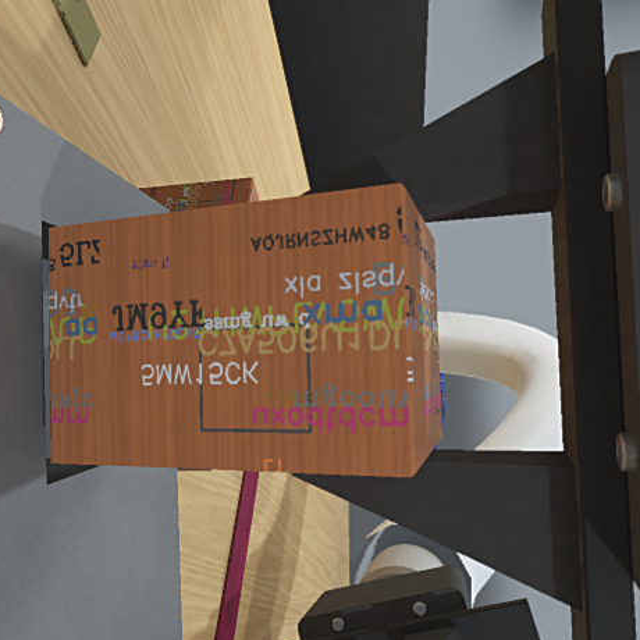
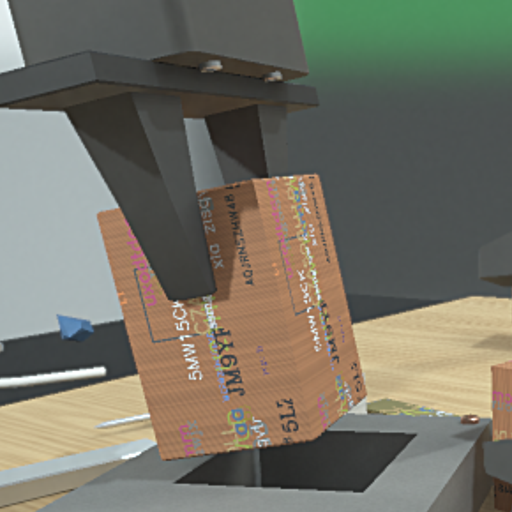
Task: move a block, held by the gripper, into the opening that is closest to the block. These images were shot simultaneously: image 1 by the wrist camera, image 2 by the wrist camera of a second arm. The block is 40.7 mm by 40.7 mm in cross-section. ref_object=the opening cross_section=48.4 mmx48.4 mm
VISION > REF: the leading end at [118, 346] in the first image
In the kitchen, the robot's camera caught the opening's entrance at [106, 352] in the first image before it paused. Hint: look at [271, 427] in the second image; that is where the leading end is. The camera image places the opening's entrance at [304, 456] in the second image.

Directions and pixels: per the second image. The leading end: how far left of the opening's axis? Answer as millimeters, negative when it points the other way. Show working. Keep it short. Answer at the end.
Leading end at [271, 427], opening at [304, 456]
Gap along the axis ≈ 7.3 mm
Pushed straight in, it lands at [272, 454]
Its miss has a component of 31.3 px left
Scale that way ≈ 3.89 px/mm
Offset = 31.3 / 3.89 = 8.0 mm
=> 8.0

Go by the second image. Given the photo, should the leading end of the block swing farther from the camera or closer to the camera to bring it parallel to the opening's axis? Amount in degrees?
3° farther

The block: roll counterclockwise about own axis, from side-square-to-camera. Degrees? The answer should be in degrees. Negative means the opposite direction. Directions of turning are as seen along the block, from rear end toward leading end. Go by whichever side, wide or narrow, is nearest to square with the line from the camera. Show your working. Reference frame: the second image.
Across its leading end, its midline runs from [203, 437] to [341, 417]
Square to the camera, that would run from [194, 446] to [345, 409]
So it's rolled about 27° clockwise
=> -27

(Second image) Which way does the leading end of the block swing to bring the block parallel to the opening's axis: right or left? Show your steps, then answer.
Leading end at [271, 427]
50 mm back along its center line: [225, 239]
If it were straight, that would be at [257, 235]
The difference has a component of 32.6 px left
At about 4.08 px/mm, that's 32.6 / 4.08 = 8.0 mm
Its rear end leans asin(8.0 / 50) = 9° that way, so its leading end points right
=> Left

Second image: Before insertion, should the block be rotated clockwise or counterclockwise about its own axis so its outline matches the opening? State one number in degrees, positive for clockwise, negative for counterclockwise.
0

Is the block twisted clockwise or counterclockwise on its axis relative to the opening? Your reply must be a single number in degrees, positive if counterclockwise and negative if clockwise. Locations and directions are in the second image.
0

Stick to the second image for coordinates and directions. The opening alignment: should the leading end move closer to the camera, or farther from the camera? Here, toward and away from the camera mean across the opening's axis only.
Closer

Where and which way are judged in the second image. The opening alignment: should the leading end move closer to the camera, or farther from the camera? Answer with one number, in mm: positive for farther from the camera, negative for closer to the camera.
-4.5

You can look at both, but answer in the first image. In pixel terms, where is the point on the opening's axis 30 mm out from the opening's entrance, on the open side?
[237, 346]

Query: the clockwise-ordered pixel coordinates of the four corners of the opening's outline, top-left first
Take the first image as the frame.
[41, 220], [147, 262], [152, 447], [46, 485]

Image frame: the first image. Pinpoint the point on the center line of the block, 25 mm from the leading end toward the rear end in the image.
[228, 341]

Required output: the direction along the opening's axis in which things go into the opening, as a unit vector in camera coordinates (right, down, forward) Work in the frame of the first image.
[-0.98, 0.05, 0.18]

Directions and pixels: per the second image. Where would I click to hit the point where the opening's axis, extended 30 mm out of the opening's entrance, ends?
[297, 343]

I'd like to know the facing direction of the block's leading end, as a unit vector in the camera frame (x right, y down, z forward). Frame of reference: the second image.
[0.19, 0.97, 0.18]

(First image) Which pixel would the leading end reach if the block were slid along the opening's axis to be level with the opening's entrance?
[85, 348]
